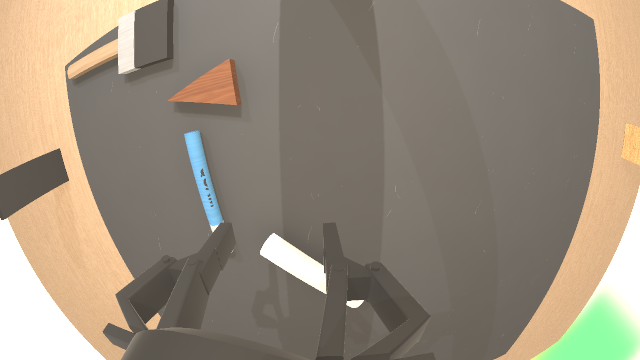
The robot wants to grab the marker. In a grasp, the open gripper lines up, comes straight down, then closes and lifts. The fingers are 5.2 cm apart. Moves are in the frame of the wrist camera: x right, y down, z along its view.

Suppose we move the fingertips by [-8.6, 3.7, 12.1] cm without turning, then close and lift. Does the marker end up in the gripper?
Yes.

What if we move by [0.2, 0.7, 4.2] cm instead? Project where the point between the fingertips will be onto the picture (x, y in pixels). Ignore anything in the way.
[289, 231]

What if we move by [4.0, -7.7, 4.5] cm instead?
[340, 117]

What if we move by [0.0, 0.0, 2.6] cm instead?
[283, 225]

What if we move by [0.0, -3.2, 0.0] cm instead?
[276, 177]
